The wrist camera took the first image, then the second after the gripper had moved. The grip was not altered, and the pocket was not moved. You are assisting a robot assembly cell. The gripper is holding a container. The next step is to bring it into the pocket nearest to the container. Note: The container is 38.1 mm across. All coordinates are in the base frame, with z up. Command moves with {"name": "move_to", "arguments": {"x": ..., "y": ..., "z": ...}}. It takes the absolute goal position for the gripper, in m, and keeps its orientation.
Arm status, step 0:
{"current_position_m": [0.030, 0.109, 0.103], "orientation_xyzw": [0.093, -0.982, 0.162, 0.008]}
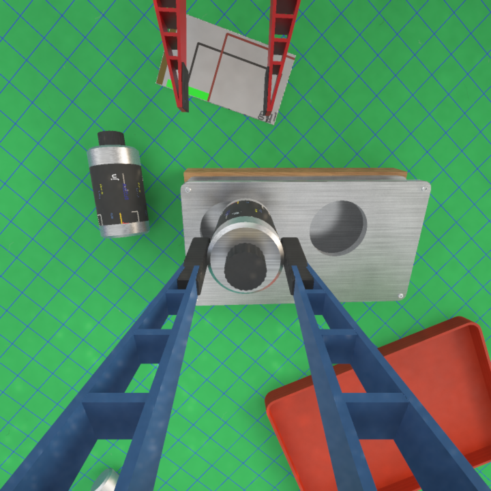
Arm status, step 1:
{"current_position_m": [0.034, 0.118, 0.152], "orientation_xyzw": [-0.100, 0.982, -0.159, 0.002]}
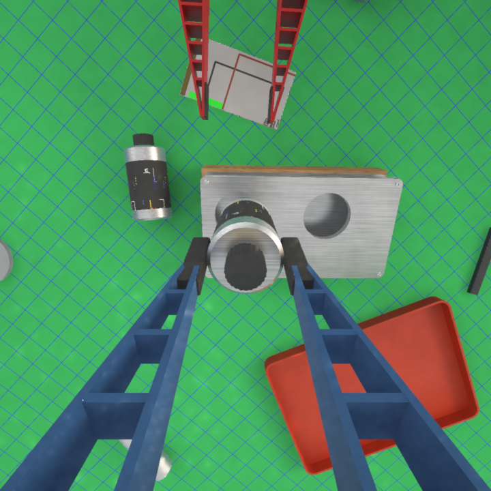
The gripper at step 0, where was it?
[0.030, 0.109, 0.103]
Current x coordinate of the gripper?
0.034
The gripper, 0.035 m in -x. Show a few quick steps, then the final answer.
Now at [0.034, 0.118, 0.152]
Move by [-0.035, 0.000, 0.000]
x: 0.034 - 0.035 = -0.001
y: 0.118 + 0.000 = 0.118
z: 0.152 + 0.000 = 0.152
=> {"name": "move_to", "arguments": {"x": -0.001, "y": 0.118, "z": 0.152}}
